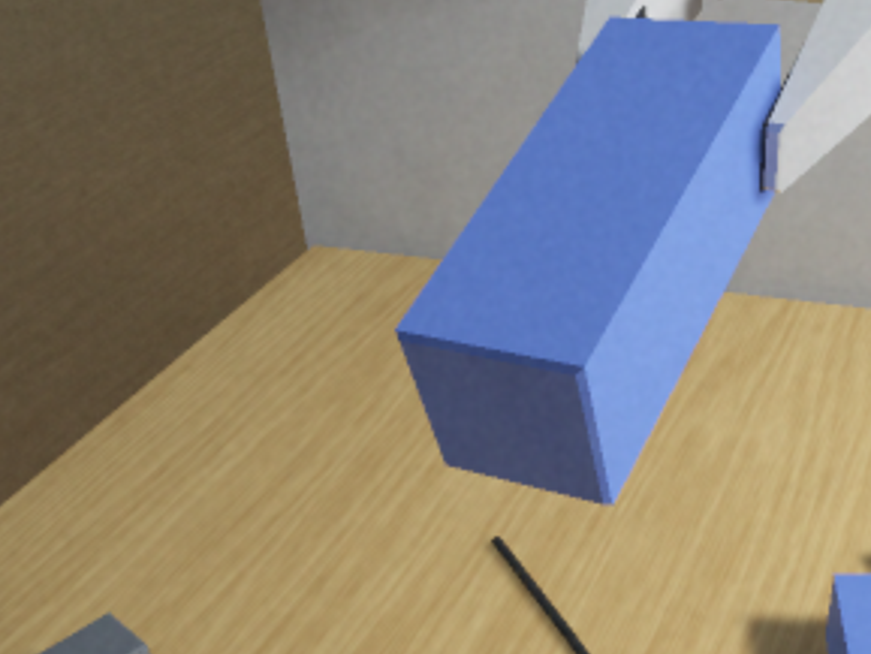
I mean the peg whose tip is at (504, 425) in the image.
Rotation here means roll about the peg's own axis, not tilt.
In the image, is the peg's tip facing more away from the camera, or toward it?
toward
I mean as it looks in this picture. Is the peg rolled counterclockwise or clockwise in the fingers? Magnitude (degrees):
4.1° counterclockwise
